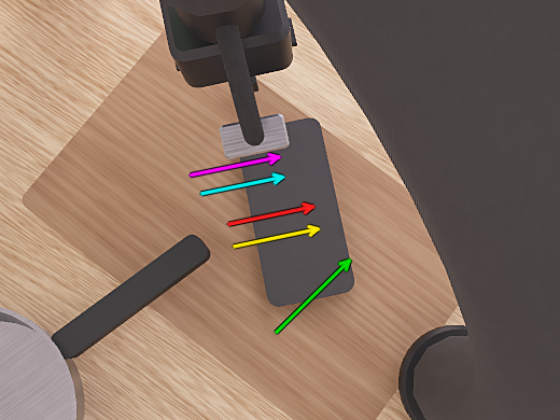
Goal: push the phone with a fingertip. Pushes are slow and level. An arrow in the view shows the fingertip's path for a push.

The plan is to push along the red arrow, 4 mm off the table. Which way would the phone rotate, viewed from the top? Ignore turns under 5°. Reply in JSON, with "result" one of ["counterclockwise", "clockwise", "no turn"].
{"result": "no turn"}
